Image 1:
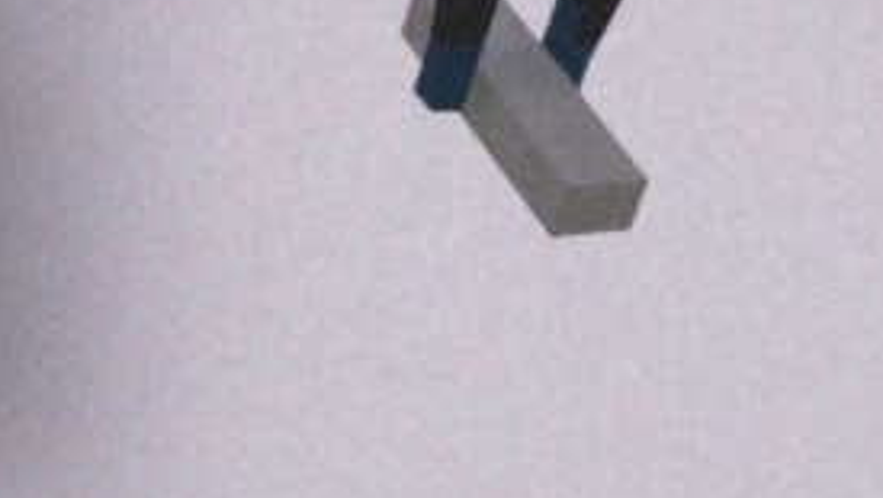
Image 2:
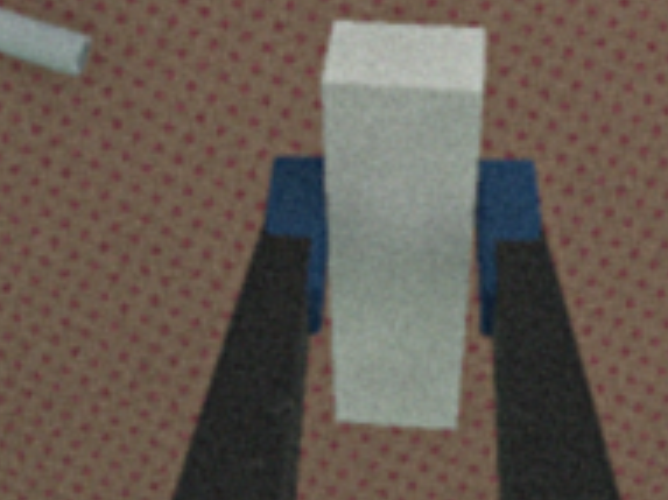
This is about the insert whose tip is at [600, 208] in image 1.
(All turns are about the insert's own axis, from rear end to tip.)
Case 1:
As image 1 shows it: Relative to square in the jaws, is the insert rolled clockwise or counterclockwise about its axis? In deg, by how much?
4 degrees counterclockwise
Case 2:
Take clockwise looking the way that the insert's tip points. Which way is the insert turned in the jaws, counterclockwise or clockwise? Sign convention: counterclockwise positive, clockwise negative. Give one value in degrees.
-4
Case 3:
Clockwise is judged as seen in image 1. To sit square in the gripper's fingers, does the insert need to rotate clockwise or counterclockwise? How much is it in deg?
4 degrees clockwise
